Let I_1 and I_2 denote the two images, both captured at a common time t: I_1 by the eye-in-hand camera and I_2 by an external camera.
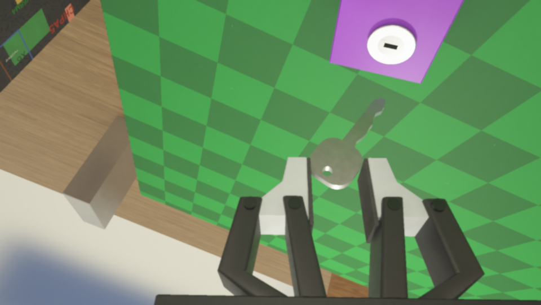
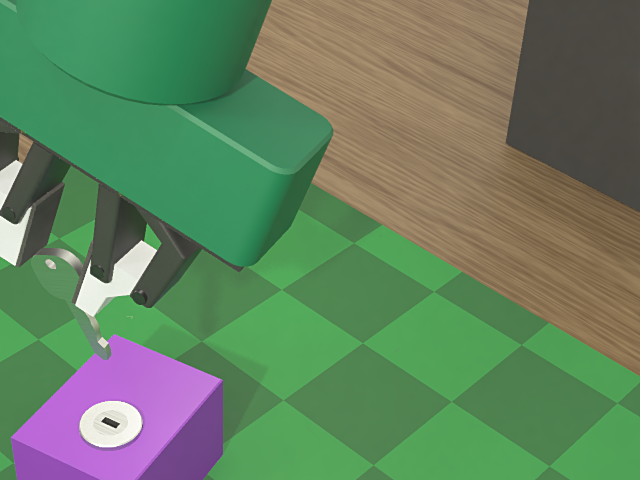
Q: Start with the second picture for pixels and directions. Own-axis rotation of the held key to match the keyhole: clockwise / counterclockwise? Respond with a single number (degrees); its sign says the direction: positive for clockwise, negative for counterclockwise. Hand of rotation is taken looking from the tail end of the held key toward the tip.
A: 2
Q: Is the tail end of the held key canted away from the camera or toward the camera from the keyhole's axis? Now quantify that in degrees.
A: away, 8°
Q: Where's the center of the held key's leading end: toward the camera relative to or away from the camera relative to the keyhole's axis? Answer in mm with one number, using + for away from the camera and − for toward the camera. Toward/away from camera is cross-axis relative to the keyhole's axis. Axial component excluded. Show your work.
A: The second picture: tip at (107, 357), keyhole at (110, 422)
The first picture: tip at (383, 100), keyhole at (390, 46)
Let g be the gap along the axis, d the offset away from the second picture's camera, and s the offset to the right in the second picture
s ≈ 0.7 mm
In the second picture it looks 21.8 mm out along the axis: 0.69 g + 0.72 d = 21.8
In the first picture it looks 22.2 mm out along the axis: 0.63 g - 0.66 d - 0.41 s = 22.2
Solving: g = 33.6 mm, d = -2.0 mm
Answer: -2.0
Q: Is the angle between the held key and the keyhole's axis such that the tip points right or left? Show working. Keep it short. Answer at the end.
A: Tip at (107, 357)
30 mm back along its center line: (70, 289)
If it were straight, that would be at (102, 289)
The difference has a component of 32.2 px left
At about 3.15 px/mm, that's 32.2 / 3.15 = 10.2 mm
Its tail end leans asin(10.2 / 30) = 20° that way, so its tip points right
Answer: right
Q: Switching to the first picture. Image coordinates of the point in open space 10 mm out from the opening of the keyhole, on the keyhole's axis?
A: (387, 60)
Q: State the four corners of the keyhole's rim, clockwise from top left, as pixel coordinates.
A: (384, 42), (398, 45), (396, 50), (383, 47)
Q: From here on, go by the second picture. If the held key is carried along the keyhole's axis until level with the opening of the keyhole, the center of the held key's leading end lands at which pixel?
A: (112, 426)
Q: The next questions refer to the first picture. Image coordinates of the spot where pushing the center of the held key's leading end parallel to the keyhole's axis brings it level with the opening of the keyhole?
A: (393, 48)
